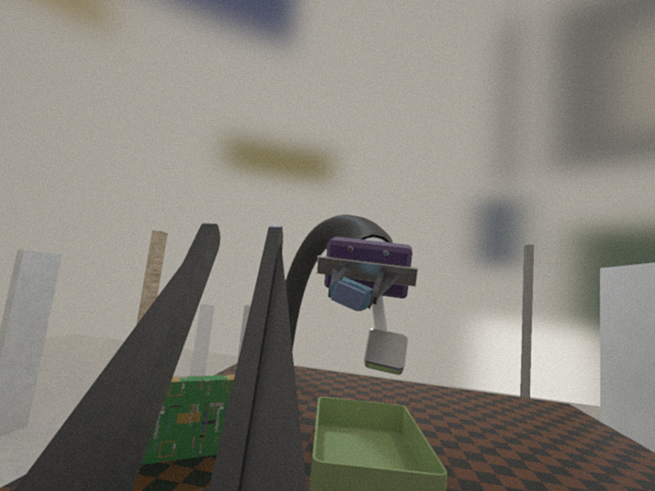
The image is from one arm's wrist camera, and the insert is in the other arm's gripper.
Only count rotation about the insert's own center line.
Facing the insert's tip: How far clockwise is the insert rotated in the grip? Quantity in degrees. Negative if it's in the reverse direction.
+15
